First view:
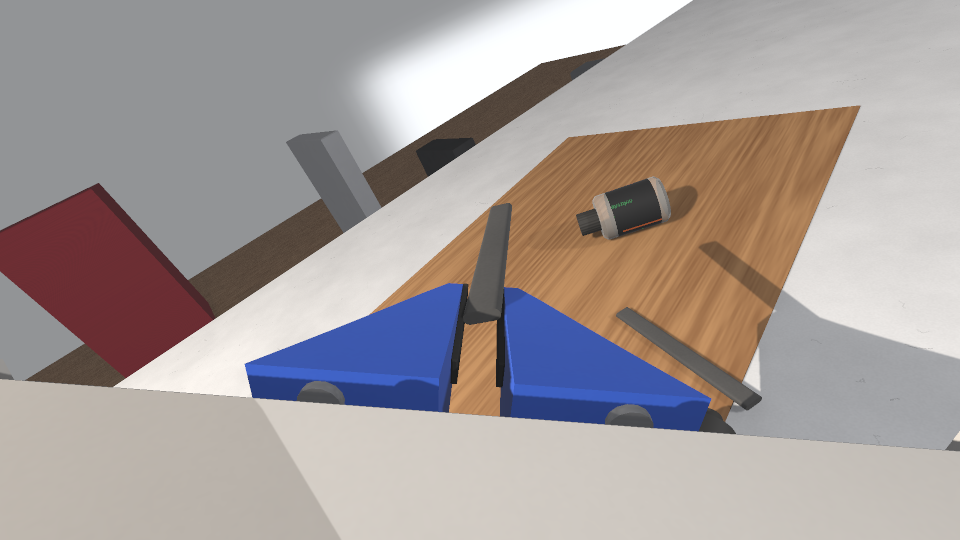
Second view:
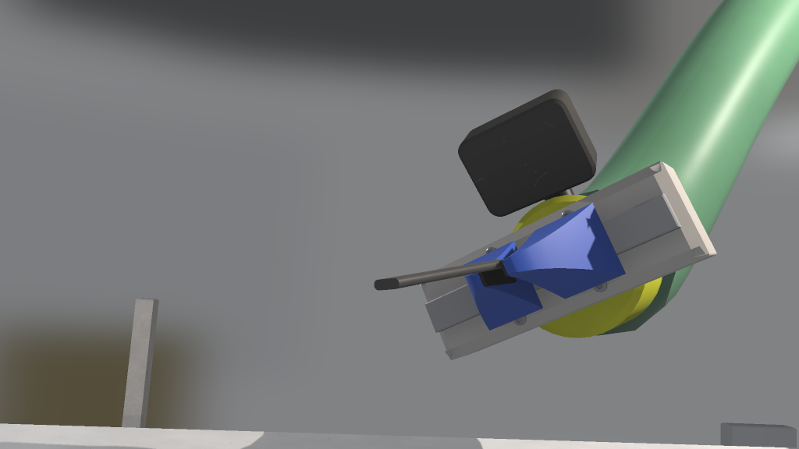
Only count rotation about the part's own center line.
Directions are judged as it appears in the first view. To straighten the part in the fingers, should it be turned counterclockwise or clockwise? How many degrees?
18° clockwise

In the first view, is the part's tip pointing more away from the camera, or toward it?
Away

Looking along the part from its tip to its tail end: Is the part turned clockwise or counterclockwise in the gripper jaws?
Clockwise

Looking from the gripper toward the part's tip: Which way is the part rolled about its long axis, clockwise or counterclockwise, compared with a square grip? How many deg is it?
18° counterclockwise

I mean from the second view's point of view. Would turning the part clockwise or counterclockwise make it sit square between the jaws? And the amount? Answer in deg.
18° counterclockwise

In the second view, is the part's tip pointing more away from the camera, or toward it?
Toward
